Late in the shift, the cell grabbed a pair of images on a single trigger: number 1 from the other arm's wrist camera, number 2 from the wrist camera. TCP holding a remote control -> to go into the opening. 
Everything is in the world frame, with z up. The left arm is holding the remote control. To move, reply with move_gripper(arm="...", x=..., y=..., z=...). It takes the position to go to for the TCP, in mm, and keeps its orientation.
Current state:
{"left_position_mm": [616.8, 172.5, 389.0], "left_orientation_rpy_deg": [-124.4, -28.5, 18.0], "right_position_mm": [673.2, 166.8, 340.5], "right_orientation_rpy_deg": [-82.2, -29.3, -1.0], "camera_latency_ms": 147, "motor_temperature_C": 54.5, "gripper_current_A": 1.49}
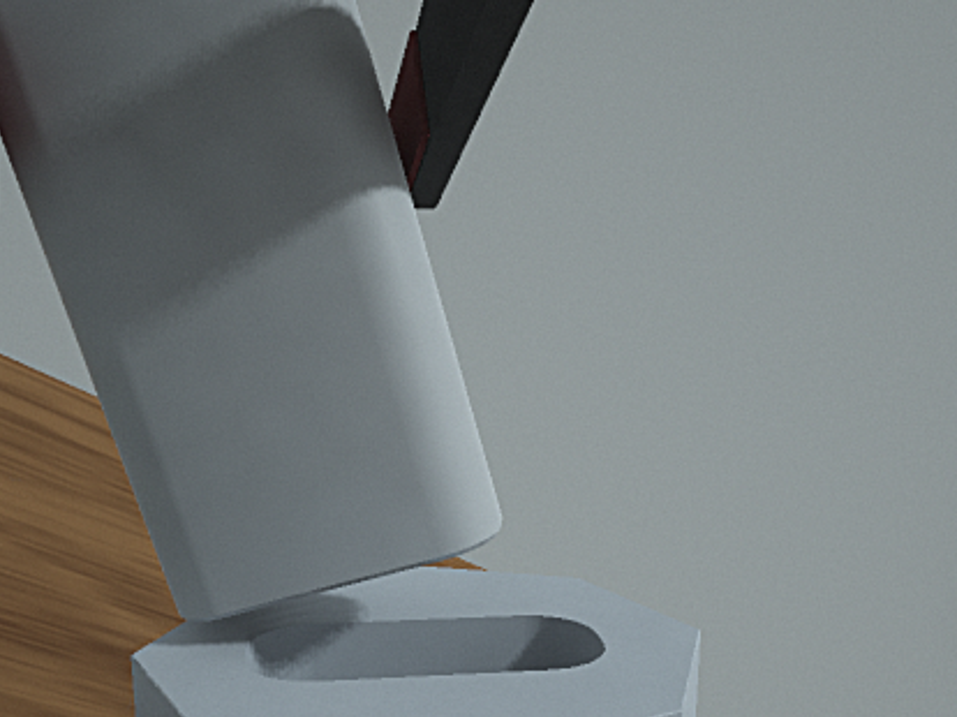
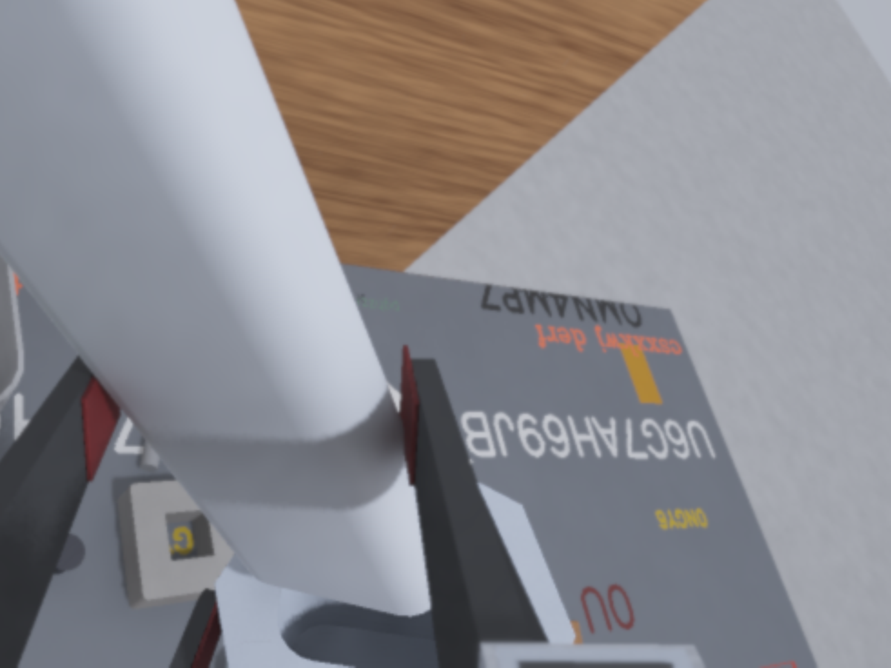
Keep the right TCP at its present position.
move_gripper(arm="right", x=673.2, y=166.8, z=340.5)
